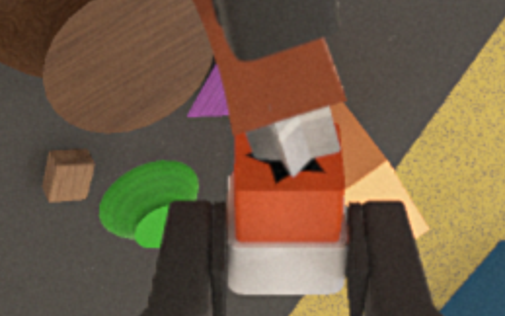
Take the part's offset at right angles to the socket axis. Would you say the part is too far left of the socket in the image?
No
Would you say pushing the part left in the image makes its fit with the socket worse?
No
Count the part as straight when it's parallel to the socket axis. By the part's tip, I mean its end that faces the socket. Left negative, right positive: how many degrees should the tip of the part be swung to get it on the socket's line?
-15°
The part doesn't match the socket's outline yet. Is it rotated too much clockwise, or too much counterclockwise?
It's rotated too much counterclockwise.
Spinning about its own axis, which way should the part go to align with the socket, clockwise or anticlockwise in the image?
It should go clockwise.
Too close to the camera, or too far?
Too close.
